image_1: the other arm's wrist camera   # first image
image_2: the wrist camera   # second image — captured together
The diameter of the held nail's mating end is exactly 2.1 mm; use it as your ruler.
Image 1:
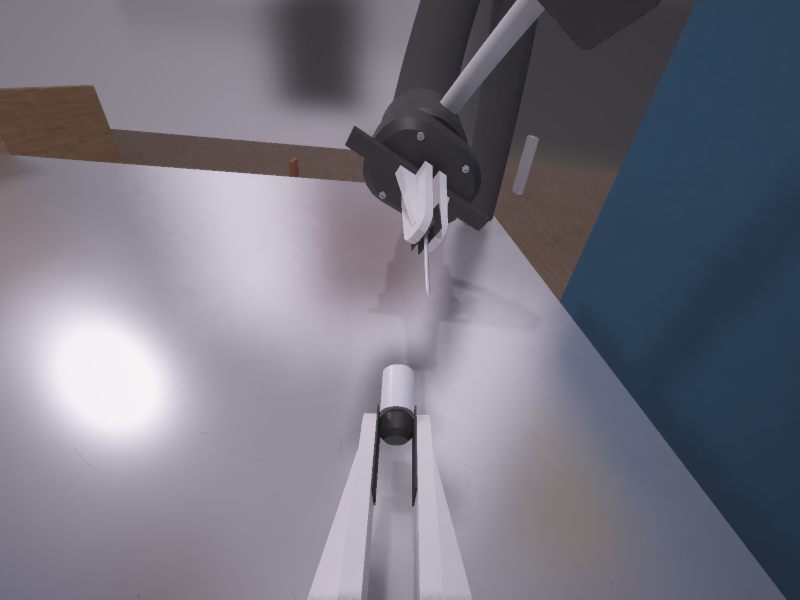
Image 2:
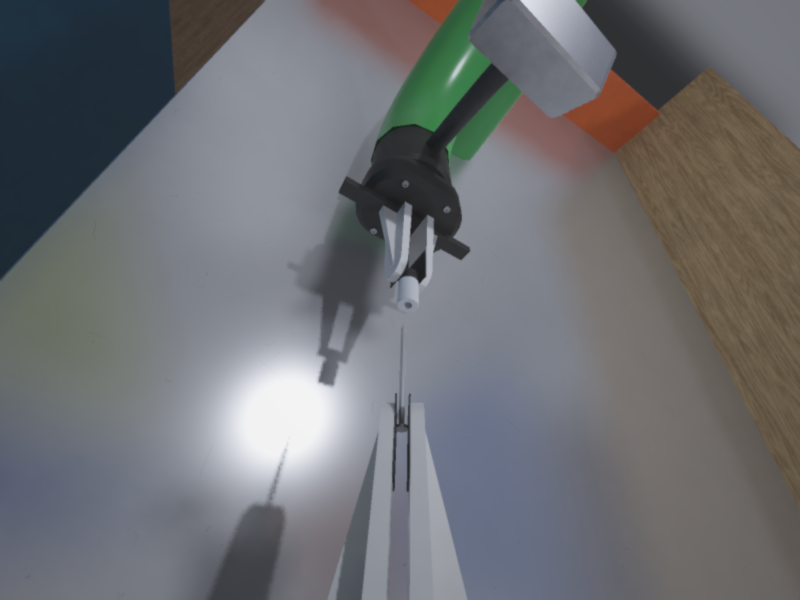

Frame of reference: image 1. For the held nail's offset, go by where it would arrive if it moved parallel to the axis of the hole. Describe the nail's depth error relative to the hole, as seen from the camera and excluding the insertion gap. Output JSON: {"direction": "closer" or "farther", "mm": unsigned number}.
{"direction": "closer", "mm": 14.1}
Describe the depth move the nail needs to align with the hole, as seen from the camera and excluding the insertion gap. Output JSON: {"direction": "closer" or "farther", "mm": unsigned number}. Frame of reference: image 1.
{"direction": "farther", "mm": 14.1}
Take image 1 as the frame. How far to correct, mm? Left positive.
12.2 mm
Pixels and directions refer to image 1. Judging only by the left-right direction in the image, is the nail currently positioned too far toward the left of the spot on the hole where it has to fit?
No
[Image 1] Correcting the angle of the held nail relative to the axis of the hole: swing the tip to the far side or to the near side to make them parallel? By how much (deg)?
near side, 1°
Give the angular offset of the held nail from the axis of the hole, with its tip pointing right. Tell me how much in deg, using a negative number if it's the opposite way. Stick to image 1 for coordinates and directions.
0
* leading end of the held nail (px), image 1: (428, 295)
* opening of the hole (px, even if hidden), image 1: (398, 372)
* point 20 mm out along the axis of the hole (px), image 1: (399, 332)
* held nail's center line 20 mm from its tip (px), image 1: (426, 264)
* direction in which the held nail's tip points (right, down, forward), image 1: [-0.03, 0.72, -0.69]
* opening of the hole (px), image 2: (407, 305)
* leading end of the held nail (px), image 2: (403, 323)
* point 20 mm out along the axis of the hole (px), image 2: (407, 335)
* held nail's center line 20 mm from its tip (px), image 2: (402, 362)
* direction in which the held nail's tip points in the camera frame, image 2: [0.02, -0.71, 0.70]
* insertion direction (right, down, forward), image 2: [0.03, -0.73, 0.68]
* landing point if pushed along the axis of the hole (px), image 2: (404, 280)
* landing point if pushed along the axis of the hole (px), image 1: (431, 350)
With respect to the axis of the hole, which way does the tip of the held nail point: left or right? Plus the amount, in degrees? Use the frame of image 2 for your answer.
0°
